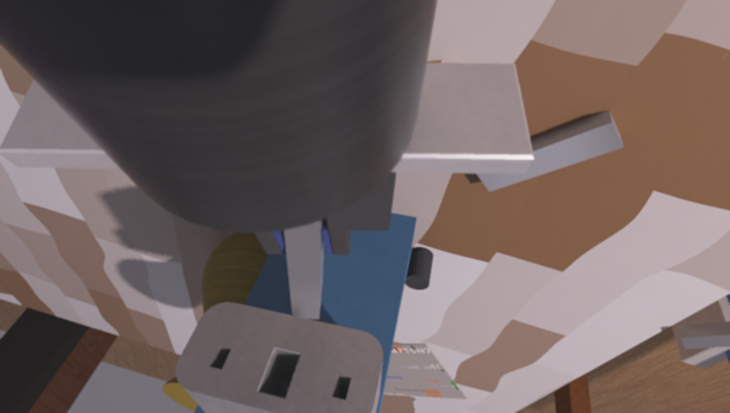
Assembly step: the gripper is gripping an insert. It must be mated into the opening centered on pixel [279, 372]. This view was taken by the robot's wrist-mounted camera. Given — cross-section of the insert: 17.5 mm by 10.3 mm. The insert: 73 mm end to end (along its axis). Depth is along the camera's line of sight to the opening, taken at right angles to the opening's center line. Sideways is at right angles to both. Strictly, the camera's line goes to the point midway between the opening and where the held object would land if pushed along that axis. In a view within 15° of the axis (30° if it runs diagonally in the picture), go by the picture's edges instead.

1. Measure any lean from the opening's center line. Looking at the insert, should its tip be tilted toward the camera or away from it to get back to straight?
toward

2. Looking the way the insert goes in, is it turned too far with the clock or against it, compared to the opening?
Against it

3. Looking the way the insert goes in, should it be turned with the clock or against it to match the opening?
With it

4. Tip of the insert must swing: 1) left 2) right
2

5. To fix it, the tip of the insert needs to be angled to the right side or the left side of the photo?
It needs to be angled to the right side.

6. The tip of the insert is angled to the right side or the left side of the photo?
It is angled to the left side.

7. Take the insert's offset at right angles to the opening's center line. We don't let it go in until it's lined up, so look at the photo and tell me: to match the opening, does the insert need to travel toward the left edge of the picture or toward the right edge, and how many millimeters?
Toward the left edge, 19 mm

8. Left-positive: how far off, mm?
-19 mm

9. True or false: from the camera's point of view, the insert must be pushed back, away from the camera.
False
